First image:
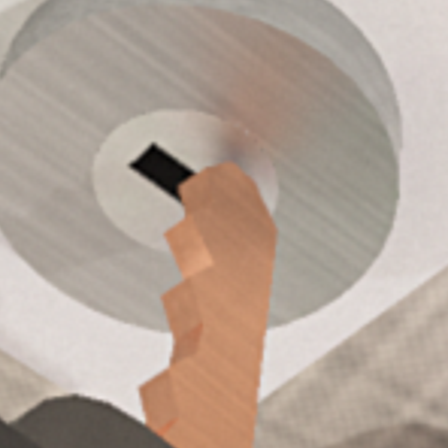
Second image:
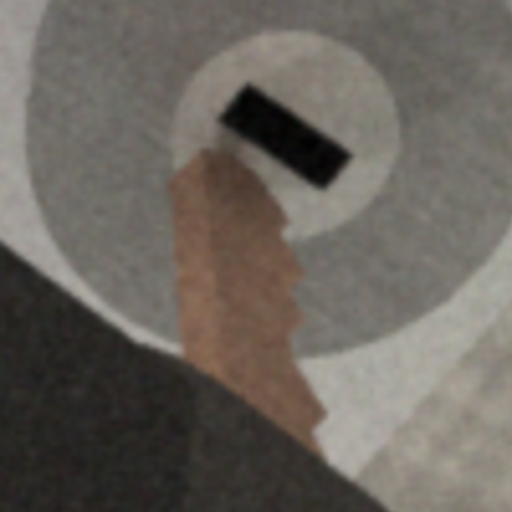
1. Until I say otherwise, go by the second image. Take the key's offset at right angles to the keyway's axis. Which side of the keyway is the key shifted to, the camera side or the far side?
The far side, 1.4 mm.

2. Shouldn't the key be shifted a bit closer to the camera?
Yes

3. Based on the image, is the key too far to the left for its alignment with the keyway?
Yes

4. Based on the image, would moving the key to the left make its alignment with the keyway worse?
Yes

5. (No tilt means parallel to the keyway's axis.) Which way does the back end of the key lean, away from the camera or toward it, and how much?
Away from the camera, 2 degrees.

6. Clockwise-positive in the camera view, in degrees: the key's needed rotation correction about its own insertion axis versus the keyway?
-5°
